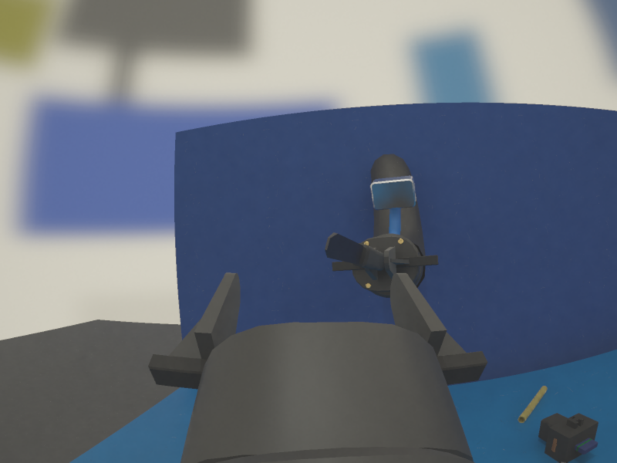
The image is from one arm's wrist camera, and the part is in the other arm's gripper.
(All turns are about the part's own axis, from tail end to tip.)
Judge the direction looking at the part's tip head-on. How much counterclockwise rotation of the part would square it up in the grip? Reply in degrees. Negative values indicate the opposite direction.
17.6
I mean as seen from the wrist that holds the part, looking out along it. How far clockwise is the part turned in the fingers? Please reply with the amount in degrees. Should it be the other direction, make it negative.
-17.6
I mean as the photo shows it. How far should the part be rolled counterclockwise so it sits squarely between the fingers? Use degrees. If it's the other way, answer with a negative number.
17.6
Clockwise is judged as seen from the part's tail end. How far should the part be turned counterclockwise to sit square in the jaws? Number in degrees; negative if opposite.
-17.6
